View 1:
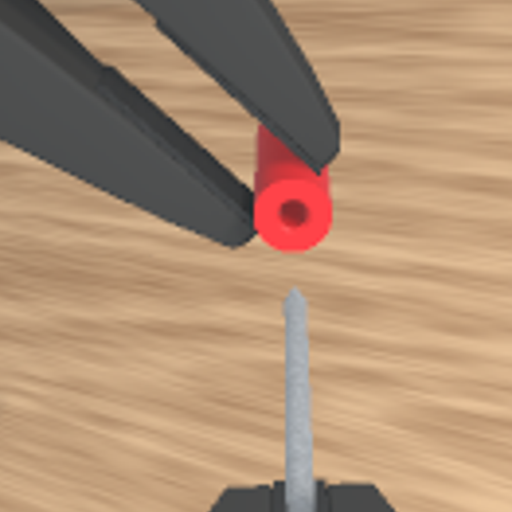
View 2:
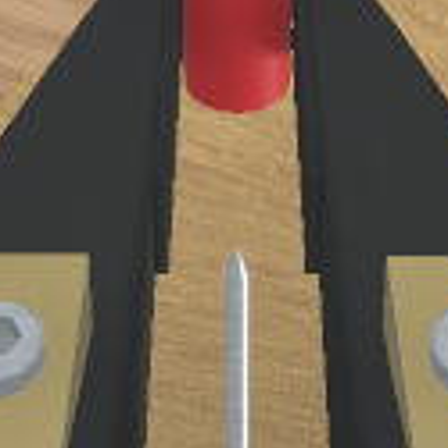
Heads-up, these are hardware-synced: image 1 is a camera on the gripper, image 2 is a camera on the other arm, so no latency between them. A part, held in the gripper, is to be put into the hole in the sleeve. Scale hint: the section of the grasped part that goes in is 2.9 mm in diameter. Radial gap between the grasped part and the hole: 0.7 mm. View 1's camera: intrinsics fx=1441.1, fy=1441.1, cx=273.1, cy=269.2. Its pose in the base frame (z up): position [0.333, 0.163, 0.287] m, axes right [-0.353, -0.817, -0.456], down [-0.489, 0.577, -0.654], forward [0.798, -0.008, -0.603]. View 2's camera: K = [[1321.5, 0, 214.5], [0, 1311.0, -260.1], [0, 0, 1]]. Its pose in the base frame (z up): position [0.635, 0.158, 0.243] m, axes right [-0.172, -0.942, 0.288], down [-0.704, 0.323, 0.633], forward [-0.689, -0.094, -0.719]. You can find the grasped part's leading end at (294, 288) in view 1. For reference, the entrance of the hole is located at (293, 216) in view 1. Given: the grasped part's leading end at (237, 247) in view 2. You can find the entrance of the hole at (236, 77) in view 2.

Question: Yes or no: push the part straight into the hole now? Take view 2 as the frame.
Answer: Yes. It's lined up and straight, so push it straight in.
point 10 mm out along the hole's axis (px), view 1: (293, 242)
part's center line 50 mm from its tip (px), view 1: (300, 499)
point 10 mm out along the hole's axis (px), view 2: (237, 147)
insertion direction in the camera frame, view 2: [-0.01, -0.91, -0.41]
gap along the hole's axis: 25.4 mm
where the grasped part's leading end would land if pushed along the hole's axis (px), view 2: (236, 77)
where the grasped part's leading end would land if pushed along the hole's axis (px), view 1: (293, 216)
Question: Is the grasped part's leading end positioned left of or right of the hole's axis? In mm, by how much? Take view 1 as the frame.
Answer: 0.0 mm
